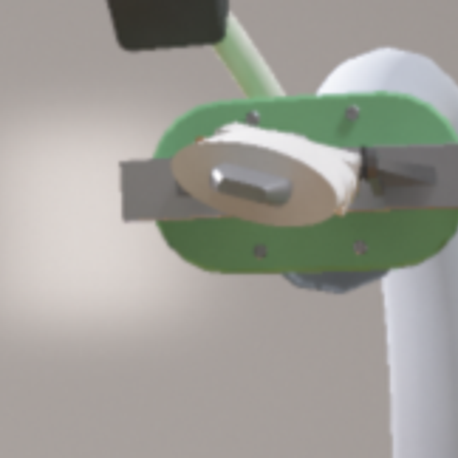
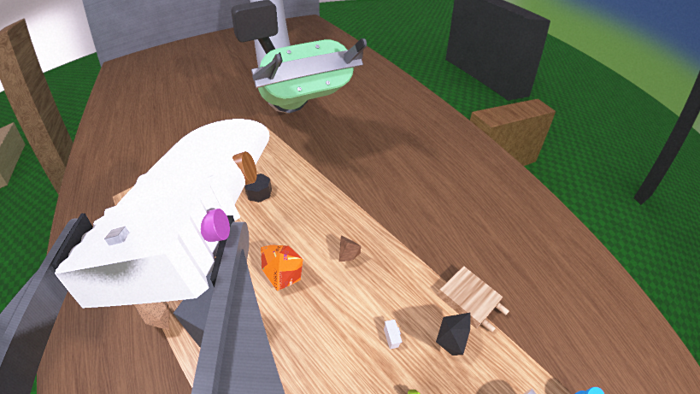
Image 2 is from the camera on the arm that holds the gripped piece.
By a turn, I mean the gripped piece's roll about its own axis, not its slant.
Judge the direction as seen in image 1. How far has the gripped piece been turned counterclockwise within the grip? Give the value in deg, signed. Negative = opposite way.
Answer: -17
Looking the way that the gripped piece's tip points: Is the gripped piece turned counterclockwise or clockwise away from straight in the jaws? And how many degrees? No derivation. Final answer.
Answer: 17° counterclockwise
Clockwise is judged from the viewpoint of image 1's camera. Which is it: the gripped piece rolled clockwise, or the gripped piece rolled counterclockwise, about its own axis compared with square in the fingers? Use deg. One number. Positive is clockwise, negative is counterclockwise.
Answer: 17
